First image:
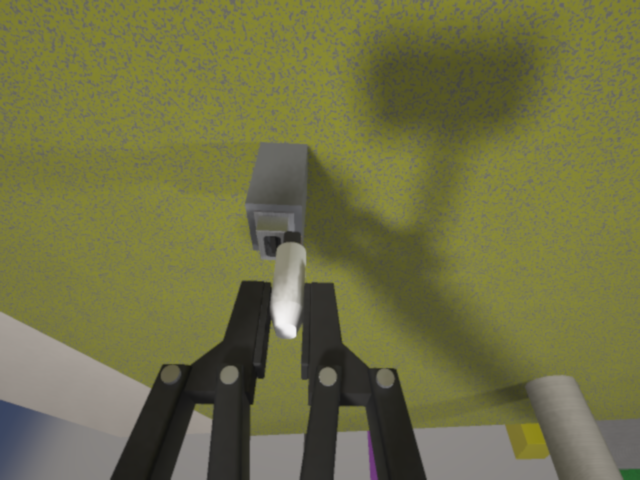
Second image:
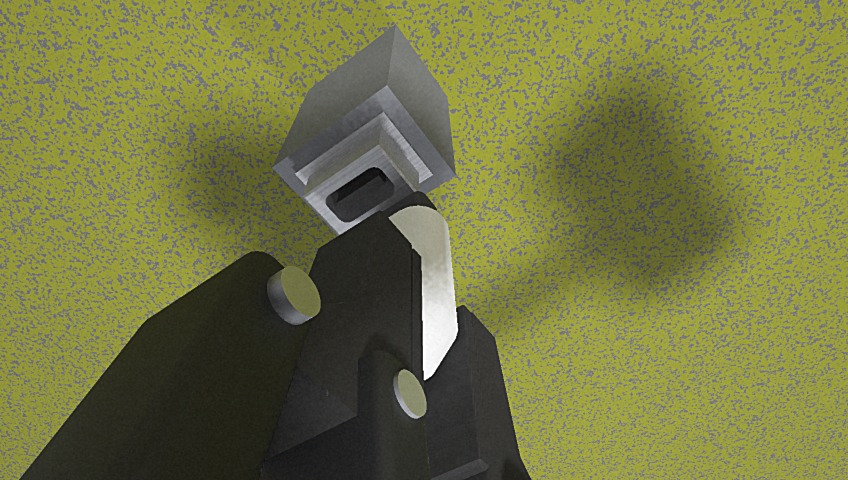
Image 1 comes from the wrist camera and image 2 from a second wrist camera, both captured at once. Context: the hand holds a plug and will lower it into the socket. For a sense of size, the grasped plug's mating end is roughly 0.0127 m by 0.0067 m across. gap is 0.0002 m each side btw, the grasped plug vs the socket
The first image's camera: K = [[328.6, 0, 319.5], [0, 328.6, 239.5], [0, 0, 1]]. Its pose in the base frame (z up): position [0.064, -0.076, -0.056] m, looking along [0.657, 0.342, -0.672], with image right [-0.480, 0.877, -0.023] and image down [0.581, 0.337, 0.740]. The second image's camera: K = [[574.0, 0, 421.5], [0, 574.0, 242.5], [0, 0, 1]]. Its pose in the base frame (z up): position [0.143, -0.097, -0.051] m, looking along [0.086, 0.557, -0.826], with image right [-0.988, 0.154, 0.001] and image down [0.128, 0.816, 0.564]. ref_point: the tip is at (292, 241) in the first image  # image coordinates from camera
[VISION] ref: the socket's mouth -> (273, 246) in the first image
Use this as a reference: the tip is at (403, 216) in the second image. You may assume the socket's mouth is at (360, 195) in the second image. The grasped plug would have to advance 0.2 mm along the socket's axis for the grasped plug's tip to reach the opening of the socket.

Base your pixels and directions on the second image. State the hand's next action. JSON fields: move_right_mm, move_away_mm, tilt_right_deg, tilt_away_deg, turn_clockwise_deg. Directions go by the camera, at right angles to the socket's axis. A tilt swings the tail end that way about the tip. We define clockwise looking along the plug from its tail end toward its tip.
{"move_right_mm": -8.4, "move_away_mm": -3.4, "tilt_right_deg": -1, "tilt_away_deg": -1, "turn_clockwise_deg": 0}
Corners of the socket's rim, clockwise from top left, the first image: (262, 235), (280, 236), (282, 257), (265, 256)
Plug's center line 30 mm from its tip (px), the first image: (287, 308)
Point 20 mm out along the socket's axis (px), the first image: (266, 288)
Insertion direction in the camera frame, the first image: [0.02, -0.74, 0.67]
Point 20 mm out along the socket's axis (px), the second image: (349, 259)
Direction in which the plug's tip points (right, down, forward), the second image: [-0.01, -0.58, 0.82]
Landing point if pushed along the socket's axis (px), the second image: (403, 216)
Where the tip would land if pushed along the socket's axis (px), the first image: (292, 241)
